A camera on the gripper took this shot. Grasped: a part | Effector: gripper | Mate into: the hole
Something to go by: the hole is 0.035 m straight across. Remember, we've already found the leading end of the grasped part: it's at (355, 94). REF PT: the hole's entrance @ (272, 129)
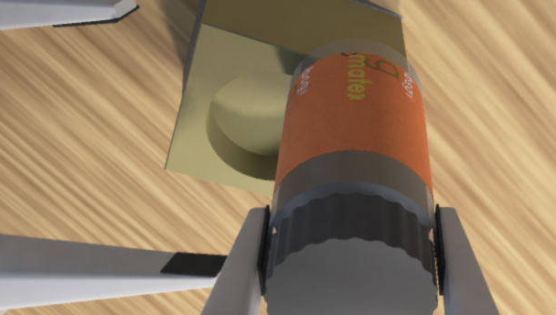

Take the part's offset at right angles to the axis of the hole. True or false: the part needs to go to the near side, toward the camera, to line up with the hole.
False
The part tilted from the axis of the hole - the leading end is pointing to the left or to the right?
right
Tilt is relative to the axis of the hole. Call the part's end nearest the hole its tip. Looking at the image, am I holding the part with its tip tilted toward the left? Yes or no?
No
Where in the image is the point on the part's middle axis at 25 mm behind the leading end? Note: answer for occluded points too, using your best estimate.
(354, 154)
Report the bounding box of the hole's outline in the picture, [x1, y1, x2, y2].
[205, 72, 337, 180]
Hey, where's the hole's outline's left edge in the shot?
(205, 126)
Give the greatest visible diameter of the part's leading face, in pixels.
116
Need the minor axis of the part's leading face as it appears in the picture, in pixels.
100
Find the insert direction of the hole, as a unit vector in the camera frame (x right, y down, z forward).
[-0.04, -0.67, 0.74]
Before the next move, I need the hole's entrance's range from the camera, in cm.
20.3 cm
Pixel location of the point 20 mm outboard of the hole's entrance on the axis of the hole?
(267, 176)
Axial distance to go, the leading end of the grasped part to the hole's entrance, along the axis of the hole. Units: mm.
5 mm
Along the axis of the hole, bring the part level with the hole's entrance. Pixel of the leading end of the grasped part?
(355, 84)
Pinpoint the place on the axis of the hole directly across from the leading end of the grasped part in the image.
(271, 139)
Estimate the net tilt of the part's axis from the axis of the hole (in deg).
2
